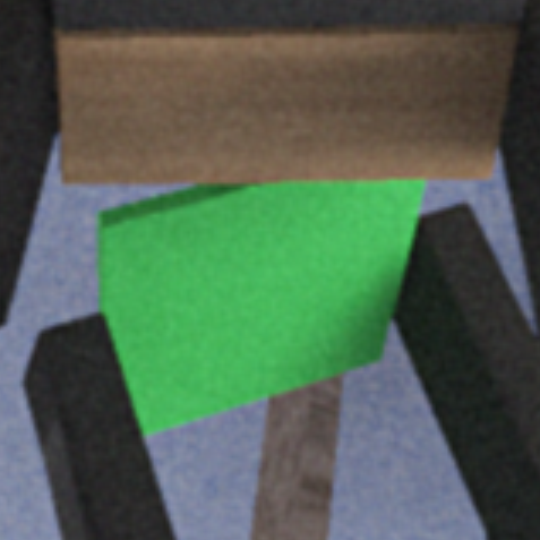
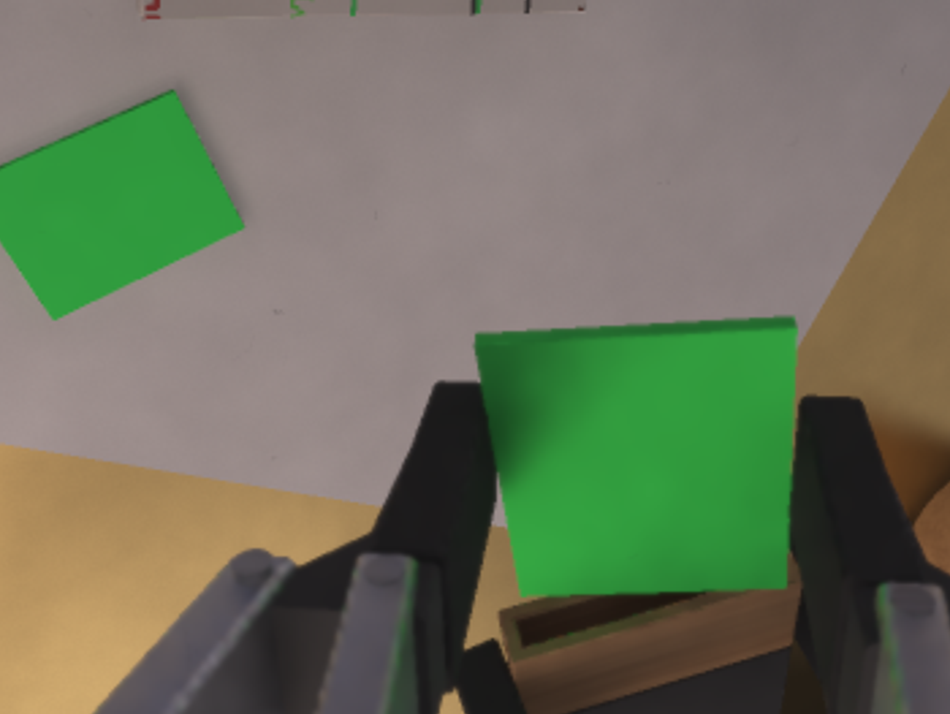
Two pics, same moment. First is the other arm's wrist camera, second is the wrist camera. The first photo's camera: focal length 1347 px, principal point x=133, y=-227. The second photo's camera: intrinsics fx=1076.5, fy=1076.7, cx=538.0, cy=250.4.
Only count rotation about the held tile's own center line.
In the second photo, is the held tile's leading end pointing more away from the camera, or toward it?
Away

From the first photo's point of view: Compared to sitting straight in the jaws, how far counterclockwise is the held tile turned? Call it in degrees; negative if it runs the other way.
-3

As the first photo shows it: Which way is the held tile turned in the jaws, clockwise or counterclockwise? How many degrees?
3° clockwise

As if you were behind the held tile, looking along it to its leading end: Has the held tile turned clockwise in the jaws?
No
